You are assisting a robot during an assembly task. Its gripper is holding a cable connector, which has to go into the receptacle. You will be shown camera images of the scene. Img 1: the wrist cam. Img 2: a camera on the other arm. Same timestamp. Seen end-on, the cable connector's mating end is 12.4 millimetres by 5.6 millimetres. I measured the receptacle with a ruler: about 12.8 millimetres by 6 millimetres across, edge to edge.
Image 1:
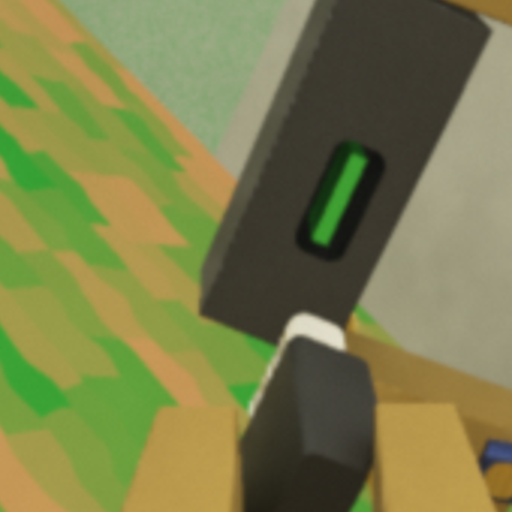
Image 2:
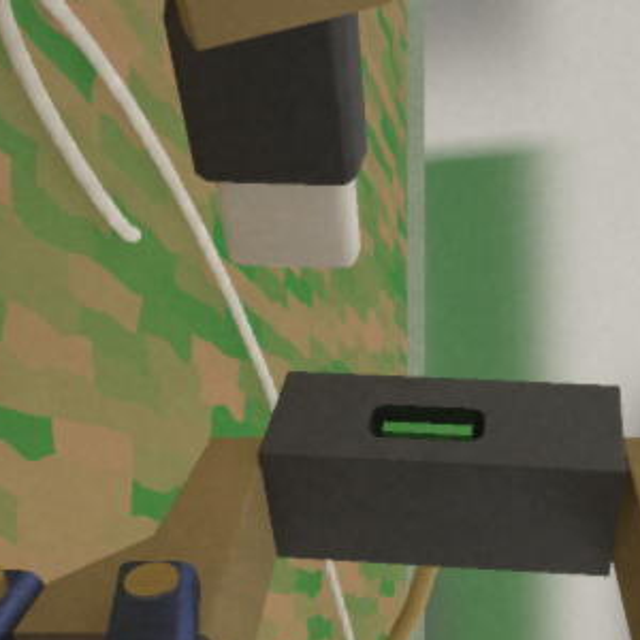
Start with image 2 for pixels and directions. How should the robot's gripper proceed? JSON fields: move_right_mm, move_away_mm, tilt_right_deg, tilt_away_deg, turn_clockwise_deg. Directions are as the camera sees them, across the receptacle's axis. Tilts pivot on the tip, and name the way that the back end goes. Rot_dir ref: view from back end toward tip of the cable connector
{"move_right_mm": 12.1, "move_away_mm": -3.0, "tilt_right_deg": 0, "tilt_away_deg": 0, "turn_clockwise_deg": 0}
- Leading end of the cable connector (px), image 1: (295, 374)
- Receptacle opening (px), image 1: (339, 202)
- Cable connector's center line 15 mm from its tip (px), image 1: (303, 443)
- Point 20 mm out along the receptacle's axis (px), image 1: (356, 265)
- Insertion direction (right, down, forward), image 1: [-0.05, -0.54, 0.84]
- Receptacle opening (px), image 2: (427, 422)
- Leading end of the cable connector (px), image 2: (295, 254)
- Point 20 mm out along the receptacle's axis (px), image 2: (421, 256)
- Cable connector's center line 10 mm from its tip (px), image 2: (281, 151)
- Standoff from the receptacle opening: 19.5 mm
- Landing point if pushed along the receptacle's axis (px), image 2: (317, 414)
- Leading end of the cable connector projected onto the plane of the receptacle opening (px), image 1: (286, 303)
